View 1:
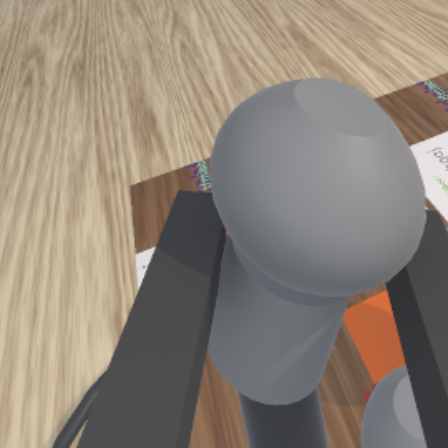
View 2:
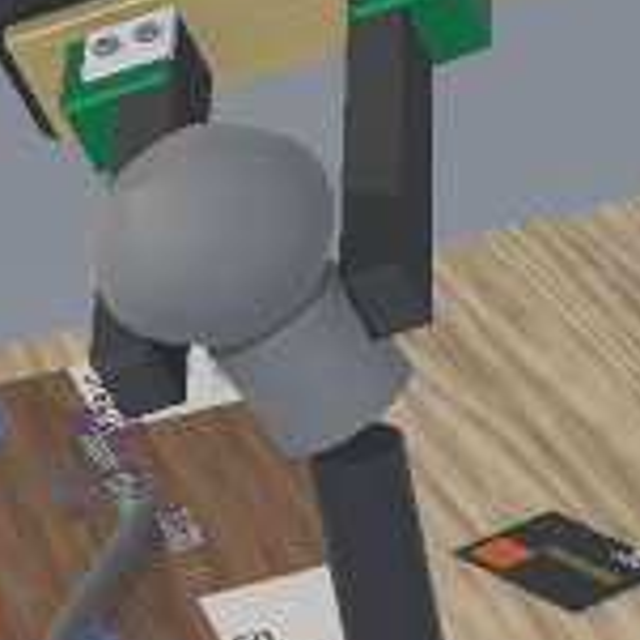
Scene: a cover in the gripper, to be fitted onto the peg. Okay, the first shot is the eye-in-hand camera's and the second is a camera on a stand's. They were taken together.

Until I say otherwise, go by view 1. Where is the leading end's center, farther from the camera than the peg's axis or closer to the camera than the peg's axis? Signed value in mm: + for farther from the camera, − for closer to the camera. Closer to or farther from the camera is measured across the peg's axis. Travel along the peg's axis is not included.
-1.6
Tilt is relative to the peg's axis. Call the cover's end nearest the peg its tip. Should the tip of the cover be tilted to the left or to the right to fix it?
The tip should be tilted to the right.
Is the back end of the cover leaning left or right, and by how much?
Right, 25°
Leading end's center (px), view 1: [265, 334]
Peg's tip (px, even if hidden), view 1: [270, 348]
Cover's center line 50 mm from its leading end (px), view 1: [336, 116]
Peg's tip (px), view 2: [354, 442]
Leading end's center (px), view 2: [349, 408]
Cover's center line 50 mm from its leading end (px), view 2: [165, 171]
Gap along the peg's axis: 5.5 mm
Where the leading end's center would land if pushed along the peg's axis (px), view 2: [355, 438]
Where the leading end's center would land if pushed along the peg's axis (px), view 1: [269, 356]
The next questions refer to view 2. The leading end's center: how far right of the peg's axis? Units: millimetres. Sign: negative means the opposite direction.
0.4
